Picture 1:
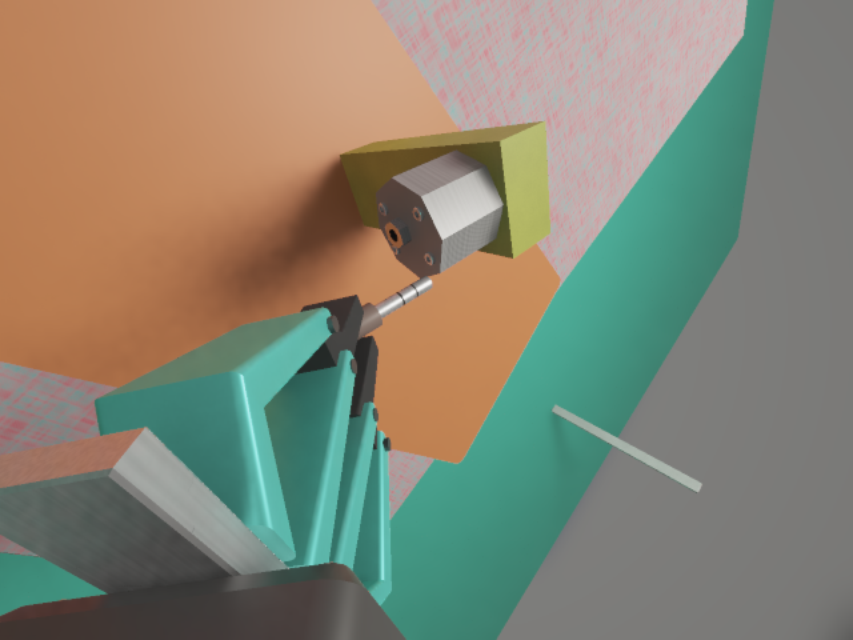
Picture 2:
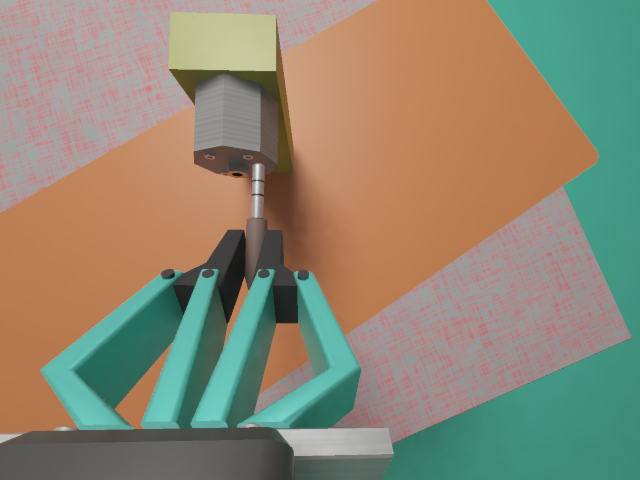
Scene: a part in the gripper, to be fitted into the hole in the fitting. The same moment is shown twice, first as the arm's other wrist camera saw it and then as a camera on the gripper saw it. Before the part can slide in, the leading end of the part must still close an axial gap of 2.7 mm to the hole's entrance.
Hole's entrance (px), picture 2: (237, 174)
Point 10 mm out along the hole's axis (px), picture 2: (237, 190)
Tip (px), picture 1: (429, 281)
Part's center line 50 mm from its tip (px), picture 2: (255, 258)
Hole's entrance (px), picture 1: (393, 235)
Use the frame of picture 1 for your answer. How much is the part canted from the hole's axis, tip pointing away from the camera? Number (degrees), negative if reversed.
0
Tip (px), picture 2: (258, 164)
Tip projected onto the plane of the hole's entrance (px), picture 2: (258, 160)
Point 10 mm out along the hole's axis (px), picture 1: (376, 244)
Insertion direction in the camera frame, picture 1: [0.74, -0.51, 0.43]
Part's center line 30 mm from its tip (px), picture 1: (374, 314)
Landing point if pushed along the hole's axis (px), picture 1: (433, 278)
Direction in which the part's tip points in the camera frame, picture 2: [0.01, -1.00, 0.09]
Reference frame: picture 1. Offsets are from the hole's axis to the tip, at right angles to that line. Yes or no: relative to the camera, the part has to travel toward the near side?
No
